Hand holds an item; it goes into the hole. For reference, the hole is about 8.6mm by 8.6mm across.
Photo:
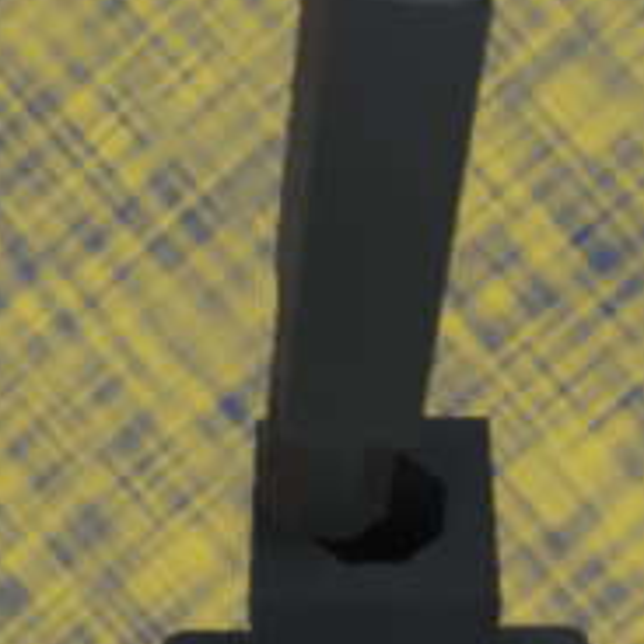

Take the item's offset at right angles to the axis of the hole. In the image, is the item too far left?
Yes

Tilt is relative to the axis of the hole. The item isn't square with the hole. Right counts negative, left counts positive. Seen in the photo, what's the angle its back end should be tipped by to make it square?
7°

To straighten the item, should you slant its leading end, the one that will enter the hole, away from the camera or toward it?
away

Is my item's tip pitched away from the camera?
No.
